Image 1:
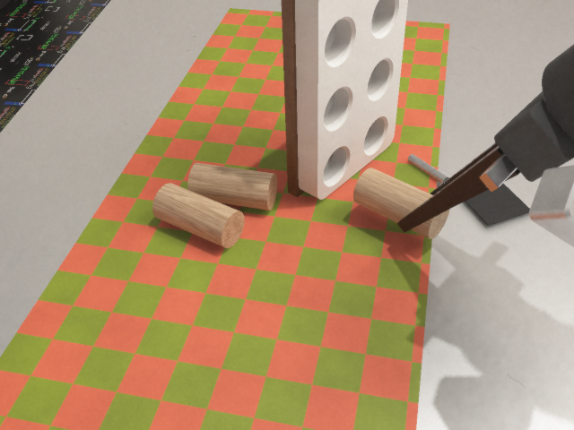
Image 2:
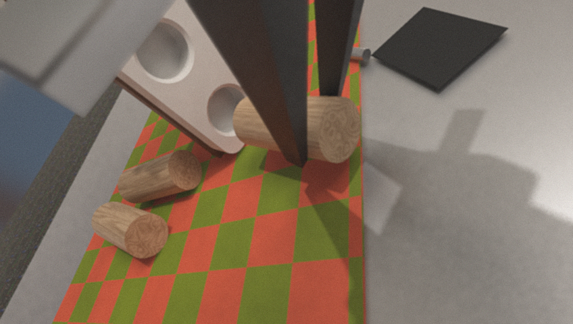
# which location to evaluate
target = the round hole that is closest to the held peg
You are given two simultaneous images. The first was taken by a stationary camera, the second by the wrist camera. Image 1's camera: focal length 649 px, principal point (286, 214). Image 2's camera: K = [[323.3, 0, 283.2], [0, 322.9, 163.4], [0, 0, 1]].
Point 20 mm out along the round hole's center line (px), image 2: (249, 112)
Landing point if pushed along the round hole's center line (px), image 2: (226, 117)
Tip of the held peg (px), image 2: (253, 120)
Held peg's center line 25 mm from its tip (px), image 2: (283, 124)
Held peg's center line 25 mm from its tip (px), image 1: (394, 199)
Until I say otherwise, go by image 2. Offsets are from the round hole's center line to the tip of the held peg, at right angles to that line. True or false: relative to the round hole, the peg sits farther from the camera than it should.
False
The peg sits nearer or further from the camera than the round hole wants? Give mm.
Nearer, 2.6 mm.
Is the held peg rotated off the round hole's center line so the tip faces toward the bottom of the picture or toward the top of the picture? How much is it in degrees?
1° down
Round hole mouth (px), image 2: (230, 110)
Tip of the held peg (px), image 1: (364, 185)
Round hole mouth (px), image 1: (336, 166)
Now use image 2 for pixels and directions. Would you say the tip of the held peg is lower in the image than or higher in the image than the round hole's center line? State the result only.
Lower
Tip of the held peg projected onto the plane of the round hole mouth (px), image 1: (332, 169)
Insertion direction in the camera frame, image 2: [-0.66, -0.18, 0.73]
